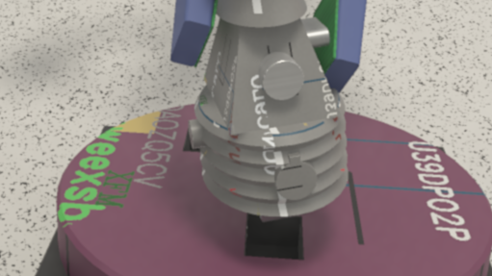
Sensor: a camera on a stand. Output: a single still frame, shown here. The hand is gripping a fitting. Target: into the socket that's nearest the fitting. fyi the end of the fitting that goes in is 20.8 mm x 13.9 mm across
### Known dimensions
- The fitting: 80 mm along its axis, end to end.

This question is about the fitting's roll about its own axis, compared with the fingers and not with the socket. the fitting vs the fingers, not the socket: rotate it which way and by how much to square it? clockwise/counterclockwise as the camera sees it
clockwise, 8°
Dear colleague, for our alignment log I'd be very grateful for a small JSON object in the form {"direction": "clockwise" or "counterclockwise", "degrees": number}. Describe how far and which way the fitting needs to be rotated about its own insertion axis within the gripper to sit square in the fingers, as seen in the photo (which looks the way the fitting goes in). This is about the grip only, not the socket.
{"direction": "clockwise", "degrees": 8}
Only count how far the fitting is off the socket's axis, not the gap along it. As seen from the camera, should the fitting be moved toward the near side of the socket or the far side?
near
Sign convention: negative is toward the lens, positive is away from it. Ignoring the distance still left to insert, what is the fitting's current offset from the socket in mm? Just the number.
4.0
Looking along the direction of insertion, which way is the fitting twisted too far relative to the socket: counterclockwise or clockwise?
counterclockwise
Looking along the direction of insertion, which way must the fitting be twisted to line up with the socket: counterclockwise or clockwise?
clockwise
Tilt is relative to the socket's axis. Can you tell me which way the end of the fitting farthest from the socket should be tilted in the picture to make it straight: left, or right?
Right
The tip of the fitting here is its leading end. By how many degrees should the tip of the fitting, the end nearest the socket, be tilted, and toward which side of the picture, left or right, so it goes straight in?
8° to the left
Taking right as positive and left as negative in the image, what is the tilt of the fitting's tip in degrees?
8°
